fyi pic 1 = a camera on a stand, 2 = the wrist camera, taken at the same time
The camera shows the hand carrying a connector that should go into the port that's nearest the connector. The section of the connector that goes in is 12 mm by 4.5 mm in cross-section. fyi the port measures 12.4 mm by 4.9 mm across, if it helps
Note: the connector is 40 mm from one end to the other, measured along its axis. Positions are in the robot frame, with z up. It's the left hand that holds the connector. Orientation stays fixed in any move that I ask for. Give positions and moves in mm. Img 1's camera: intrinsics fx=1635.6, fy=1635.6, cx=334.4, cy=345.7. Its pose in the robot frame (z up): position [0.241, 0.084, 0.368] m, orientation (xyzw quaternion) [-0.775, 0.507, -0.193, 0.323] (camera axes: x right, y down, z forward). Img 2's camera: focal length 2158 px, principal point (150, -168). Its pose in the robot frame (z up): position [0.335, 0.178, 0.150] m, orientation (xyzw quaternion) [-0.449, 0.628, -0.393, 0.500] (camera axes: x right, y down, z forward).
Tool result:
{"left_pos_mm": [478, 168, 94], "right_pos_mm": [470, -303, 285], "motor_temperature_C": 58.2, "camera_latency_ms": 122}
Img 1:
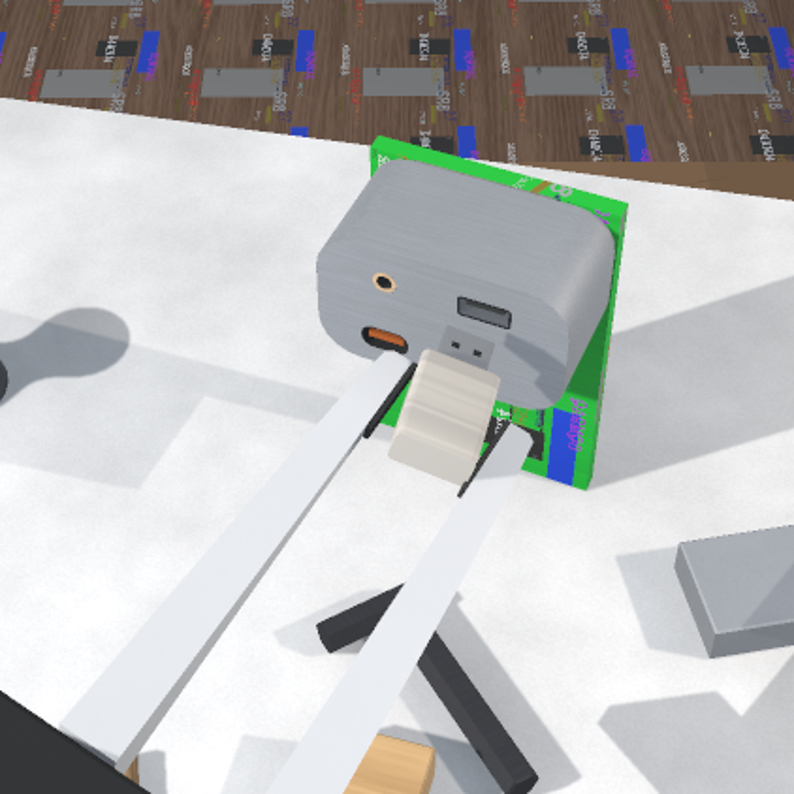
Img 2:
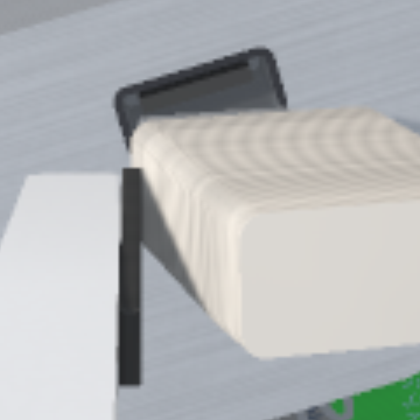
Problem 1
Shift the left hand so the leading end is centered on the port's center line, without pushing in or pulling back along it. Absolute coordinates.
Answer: [478, 168, 94]
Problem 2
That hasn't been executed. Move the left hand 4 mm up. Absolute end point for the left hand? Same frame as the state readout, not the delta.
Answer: [478, 168, 98]
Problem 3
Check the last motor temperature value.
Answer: 58.2 C
